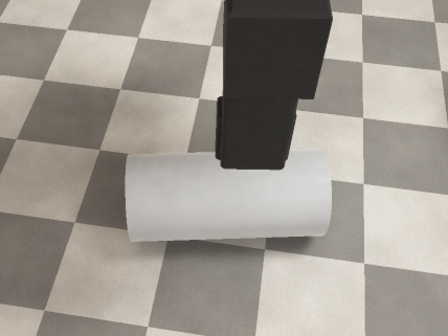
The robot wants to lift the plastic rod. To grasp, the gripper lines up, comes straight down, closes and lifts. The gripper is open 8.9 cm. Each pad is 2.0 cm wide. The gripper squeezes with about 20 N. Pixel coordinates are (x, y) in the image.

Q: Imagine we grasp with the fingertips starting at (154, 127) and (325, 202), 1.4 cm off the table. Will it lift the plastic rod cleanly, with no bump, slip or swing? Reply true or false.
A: false
